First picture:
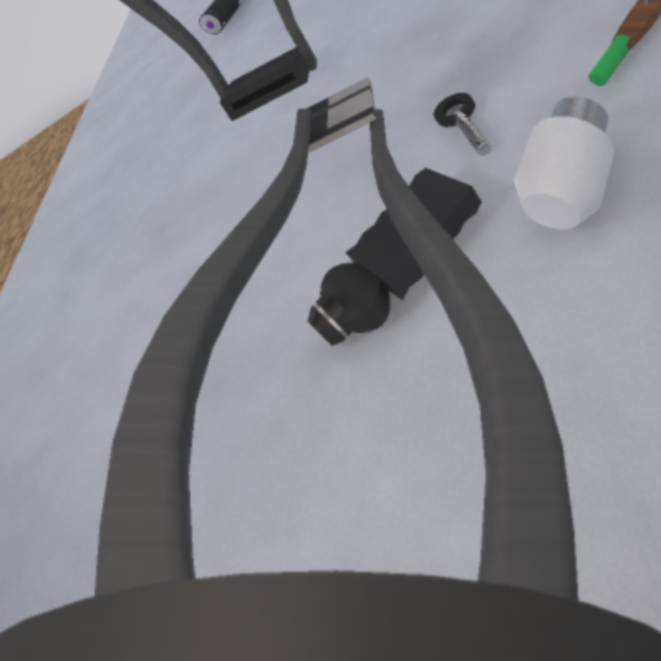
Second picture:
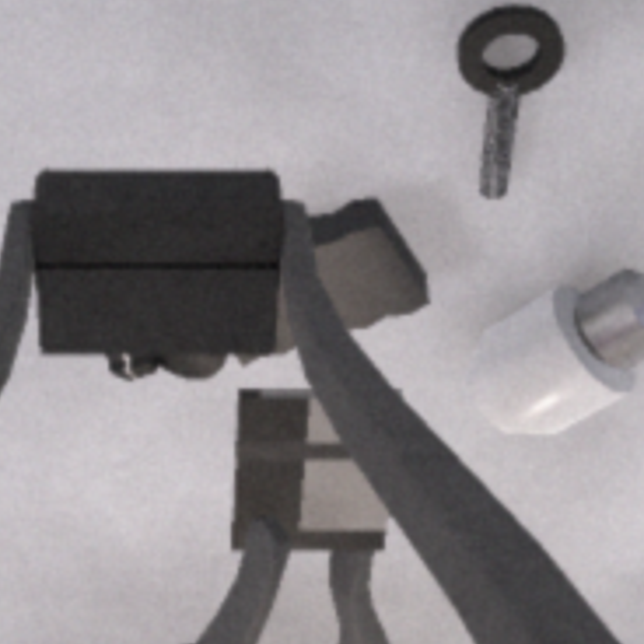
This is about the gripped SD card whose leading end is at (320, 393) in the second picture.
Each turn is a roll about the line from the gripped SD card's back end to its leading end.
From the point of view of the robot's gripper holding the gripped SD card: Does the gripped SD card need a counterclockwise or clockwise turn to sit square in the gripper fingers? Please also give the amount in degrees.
29° clockwise

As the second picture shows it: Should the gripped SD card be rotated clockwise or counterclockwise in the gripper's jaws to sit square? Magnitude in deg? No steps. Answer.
29° counterclockwise

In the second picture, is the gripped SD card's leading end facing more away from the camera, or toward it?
toward

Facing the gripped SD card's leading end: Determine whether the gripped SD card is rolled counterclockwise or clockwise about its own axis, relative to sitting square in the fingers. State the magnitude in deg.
29° clockwise
